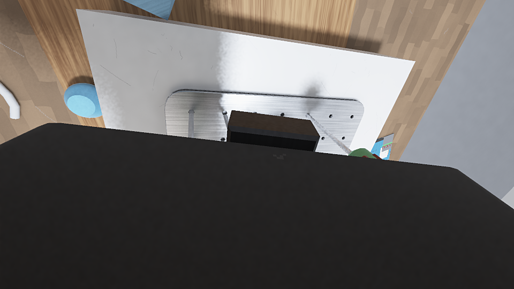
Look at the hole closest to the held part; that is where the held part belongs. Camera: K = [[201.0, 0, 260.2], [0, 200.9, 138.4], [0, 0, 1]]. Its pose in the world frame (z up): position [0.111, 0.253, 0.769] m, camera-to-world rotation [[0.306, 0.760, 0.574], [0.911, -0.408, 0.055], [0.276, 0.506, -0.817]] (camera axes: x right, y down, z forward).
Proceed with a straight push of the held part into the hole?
Yes. It's lined up and straight, so guide it straight in.

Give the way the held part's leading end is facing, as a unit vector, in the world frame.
[0.01, 0.00, -1.00]

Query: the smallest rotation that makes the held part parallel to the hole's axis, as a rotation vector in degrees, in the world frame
[0, 0, 0]
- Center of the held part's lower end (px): (225, 116)
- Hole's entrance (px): (224, 113)
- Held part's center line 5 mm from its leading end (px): (226, 118)
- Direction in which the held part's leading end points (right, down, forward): [-0.28, -0.50, 0.82]
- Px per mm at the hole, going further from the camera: 1.2
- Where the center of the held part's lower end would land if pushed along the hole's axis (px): (224, 113)
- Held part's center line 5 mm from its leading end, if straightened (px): (226, 118)
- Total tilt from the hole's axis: 0°
